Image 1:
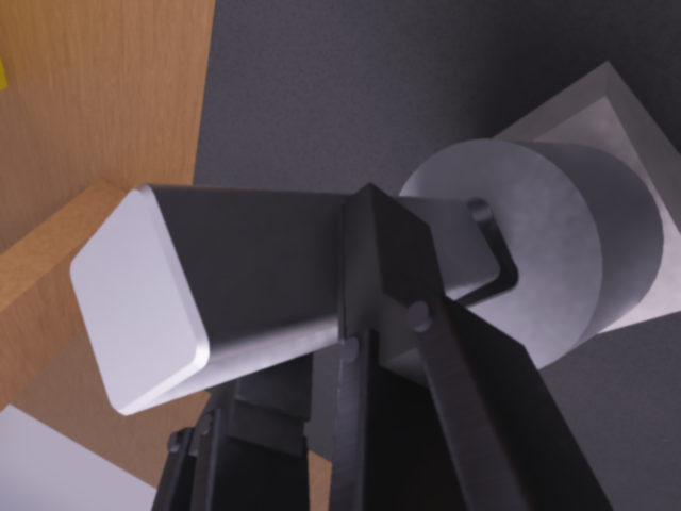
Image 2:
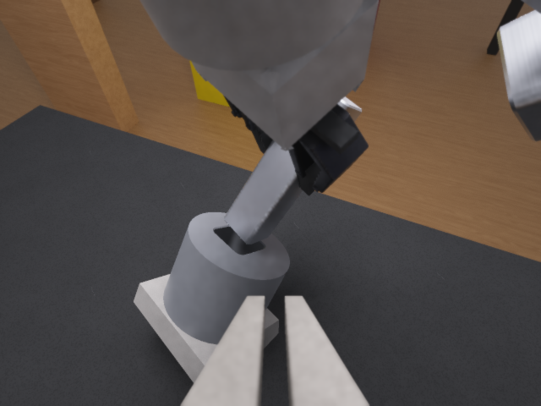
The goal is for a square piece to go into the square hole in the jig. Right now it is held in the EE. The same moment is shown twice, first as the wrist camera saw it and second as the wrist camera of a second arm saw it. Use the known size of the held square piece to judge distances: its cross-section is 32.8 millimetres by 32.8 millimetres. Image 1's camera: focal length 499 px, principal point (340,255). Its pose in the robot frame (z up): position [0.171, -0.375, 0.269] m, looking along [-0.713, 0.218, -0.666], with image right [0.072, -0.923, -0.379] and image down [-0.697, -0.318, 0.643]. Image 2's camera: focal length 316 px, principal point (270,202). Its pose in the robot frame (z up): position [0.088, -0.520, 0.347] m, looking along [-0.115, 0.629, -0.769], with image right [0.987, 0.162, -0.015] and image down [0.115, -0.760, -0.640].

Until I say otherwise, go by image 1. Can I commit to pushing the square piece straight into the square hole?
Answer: No. Tilt the square piece's rear end 10° away from the viewer, pivoting on its leading end. Turn it 4° clockwise, as seen from its rear end. Move the square piece 2.3 mm toward the bottom of the picture. Then push it straight in.
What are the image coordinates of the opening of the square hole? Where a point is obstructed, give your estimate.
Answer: (463,256)
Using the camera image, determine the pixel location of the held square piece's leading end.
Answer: (446,254)
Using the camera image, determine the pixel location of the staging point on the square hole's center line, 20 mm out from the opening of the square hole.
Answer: (433,264)
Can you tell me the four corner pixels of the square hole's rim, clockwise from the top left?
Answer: (413,233), (481,194), (522,283), (447,313)
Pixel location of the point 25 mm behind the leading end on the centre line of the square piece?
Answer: (414,259)
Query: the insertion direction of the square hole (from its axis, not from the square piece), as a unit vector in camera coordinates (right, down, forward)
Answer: [0.72, -0.13, 0.68]
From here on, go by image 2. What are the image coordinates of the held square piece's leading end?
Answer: (246,228)
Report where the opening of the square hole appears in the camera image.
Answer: (239,238)
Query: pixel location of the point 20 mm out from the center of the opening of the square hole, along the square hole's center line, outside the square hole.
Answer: (248,218)
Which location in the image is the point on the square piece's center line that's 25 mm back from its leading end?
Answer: (261,206)
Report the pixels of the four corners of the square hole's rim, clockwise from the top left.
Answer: (211,228), (239,223), (267,246), (239,255)
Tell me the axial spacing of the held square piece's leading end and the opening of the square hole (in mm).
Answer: 10.2
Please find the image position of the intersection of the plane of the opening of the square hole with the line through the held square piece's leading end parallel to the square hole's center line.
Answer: (241,237)
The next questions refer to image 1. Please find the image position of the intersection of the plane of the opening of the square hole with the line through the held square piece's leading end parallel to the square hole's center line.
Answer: (461,251)
